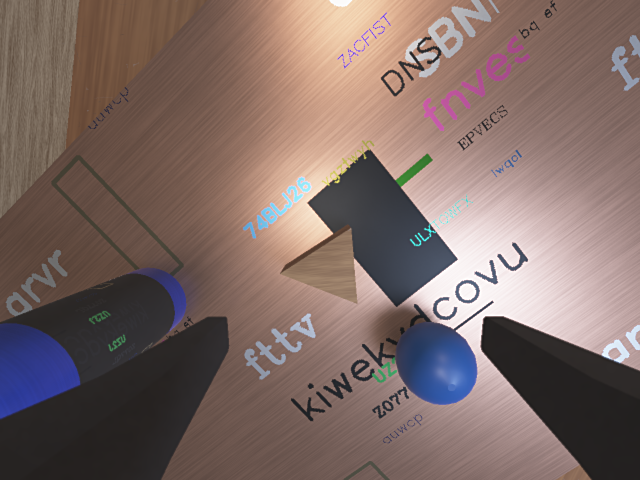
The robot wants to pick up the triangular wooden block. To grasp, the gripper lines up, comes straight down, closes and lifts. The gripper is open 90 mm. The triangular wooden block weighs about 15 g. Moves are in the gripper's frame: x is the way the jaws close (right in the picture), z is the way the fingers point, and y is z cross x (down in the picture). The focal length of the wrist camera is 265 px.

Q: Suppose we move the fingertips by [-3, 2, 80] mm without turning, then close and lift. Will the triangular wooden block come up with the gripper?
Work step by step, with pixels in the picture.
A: Open fingertips: [267, 273] and [404, 272]
Their height above the table: 12 mm
Way in: clear.
The fingers overlap it by 10 mm from their tips.
Width at the pads: 47 mm
Once gripped, the pads press on it head-on.
Weight: about 15 g
Center of mass: [329, 264], 9 mm horizontally from the middle of where it's gripped
The pads can hold that.
Answer: Yes.
